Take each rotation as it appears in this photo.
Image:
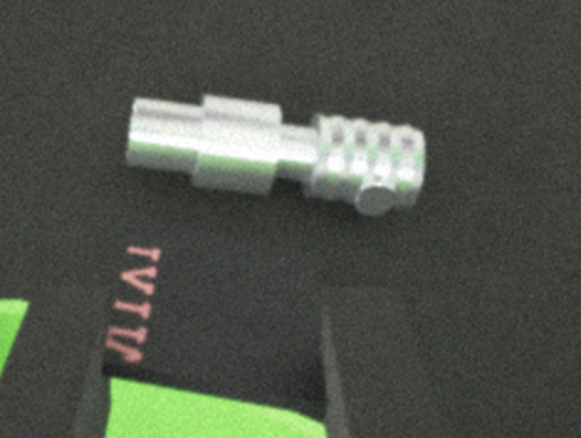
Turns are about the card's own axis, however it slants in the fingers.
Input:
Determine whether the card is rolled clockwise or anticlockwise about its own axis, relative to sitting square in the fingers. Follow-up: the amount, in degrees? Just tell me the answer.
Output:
clockwise, 11.5 deg
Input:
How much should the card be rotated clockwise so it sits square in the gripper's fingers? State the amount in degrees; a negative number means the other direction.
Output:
-11.5
